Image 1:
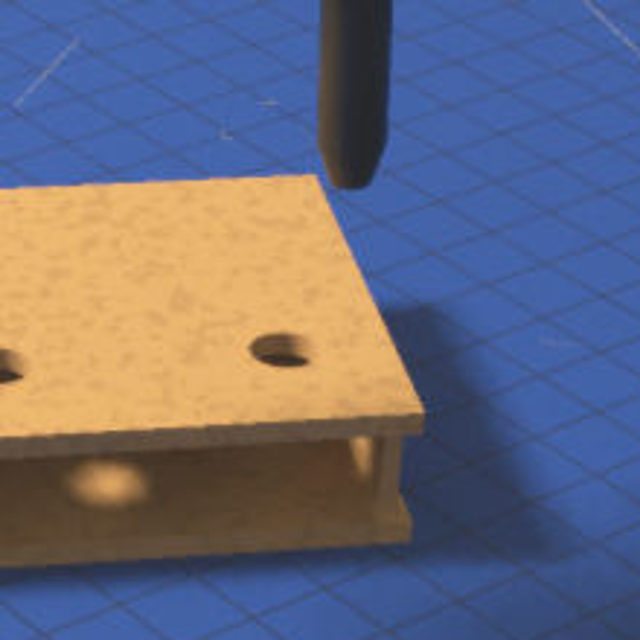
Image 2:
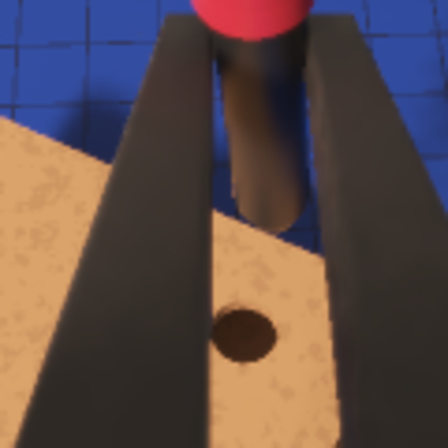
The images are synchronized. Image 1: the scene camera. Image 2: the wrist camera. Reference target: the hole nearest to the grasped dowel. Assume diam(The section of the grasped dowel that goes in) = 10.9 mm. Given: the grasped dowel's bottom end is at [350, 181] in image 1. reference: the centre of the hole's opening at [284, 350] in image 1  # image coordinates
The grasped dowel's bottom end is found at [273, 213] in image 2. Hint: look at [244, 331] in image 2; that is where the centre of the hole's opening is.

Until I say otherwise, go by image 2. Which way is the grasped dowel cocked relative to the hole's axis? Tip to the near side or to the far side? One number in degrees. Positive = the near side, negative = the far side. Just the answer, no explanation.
-1
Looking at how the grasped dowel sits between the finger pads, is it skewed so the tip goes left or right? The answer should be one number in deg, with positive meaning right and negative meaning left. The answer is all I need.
+4
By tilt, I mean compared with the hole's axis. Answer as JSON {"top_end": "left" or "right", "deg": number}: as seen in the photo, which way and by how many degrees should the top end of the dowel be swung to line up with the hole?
{"top_end": "right", "deg": 4}
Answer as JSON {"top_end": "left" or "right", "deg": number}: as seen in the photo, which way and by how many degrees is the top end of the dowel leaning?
{"top_end": "left", "deg": 4}
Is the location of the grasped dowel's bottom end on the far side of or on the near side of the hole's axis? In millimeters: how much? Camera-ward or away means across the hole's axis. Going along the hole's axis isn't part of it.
far side, 8 mm
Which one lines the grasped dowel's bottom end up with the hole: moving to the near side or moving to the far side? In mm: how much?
near side, 8 mm
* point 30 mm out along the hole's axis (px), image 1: [297, 176]
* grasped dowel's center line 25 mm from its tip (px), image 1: [356, 22]
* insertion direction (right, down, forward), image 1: [-0.03, 0.74, 0.67]
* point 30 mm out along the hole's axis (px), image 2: [247, 255]
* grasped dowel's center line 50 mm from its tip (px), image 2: [257, 23]
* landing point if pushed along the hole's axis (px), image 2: [267, 290]
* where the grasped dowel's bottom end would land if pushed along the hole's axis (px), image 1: [335, 348]
